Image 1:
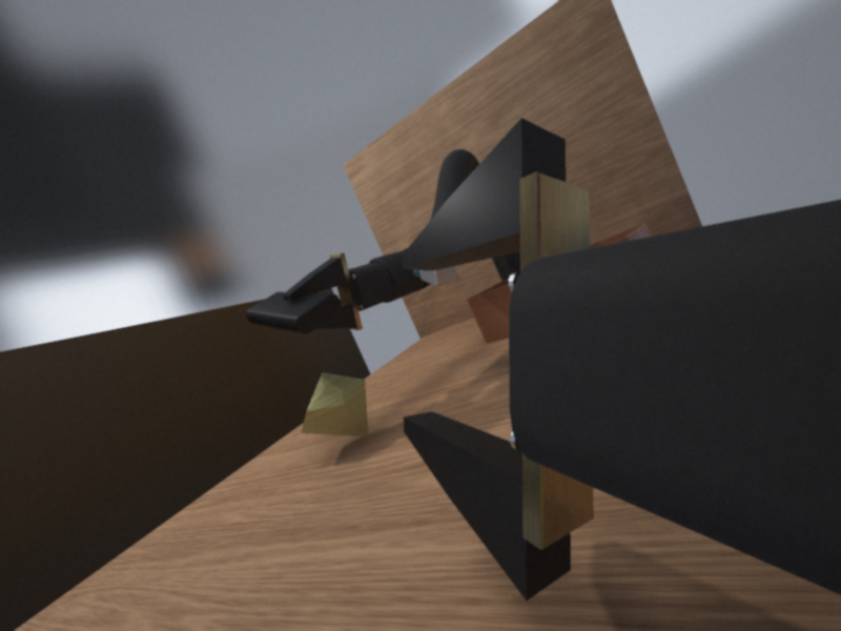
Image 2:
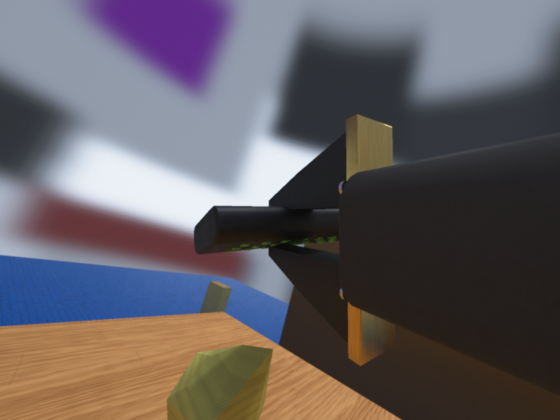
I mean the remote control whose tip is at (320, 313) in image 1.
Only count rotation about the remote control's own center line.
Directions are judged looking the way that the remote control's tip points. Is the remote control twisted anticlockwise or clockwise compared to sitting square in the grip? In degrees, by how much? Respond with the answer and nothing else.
clockwise, 16°

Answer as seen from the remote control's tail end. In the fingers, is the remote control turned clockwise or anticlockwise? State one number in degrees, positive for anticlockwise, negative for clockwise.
-16
